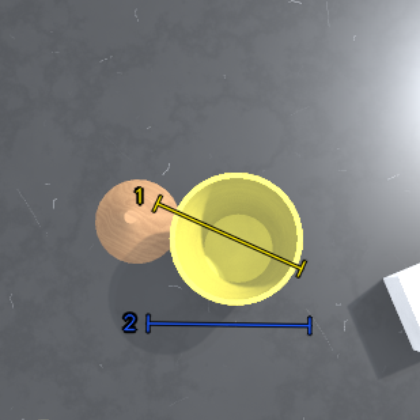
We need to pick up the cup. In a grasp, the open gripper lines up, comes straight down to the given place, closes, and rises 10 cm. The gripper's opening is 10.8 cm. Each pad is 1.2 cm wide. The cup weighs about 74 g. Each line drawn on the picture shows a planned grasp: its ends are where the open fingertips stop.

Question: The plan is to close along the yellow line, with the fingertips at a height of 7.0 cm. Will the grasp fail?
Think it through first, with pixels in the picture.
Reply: Open fingertips: (157, 203) and (301, 268)
Way in: clear.
The fingers overlap it by 2.0 cm from their tips.
Width at the pads: 8.4 cm
Once gripped, the pads press on it about 10° from head-on.
Weight: about 74 g
Center of mass: (237, 244), 0.4 cm horizontally from the middle of where it's gripped
The pads can hold that.
Answer: No
